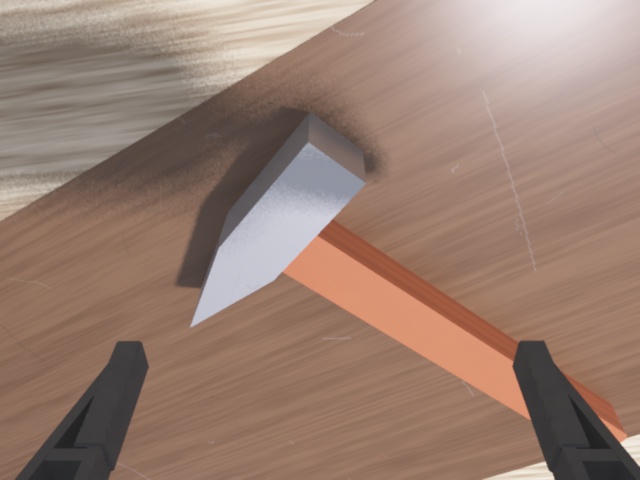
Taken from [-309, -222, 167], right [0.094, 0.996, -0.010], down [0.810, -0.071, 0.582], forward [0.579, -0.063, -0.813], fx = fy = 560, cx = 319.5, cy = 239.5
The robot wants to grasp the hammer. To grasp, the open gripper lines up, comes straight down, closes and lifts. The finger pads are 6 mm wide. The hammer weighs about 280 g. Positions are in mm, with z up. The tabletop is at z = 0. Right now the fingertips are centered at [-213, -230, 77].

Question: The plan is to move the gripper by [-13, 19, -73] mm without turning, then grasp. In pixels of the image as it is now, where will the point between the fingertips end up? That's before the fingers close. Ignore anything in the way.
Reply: [383, 152]

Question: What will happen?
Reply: It slips out as the fingers close.

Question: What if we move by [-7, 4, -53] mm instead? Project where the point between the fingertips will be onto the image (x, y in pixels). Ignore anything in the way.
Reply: [341, 204]

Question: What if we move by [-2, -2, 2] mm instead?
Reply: [322, 353]

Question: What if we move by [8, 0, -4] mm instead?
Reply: [332, 362]

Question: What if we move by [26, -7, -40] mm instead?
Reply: [315, 319]

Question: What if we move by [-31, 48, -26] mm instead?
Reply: [526, 164]

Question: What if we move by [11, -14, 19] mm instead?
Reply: [270, 459]

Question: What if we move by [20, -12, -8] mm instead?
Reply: [292, 384]
